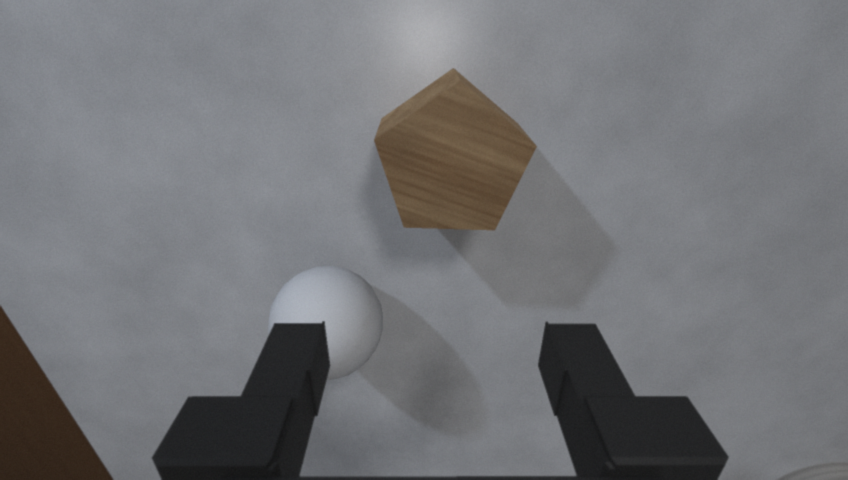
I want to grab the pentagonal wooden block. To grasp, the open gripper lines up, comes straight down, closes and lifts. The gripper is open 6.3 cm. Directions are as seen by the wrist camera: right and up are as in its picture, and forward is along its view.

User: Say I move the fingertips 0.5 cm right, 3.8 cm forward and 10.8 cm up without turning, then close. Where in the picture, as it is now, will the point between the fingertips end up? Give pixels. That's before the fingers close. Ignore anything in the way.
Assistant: [445, 37]

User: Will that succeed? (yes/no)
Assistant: no

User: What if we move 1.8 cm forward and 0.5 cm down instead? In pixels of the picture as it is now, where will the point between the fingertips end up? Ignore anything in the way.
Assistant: [433, 347]

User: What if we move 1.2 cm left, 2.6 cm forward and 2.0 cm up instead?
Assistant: [398, 268]

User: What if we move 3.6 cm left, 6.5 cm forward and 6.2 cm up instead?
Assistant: [350, 170]

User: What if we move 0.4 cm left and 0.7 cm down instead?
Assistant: [419, 367]
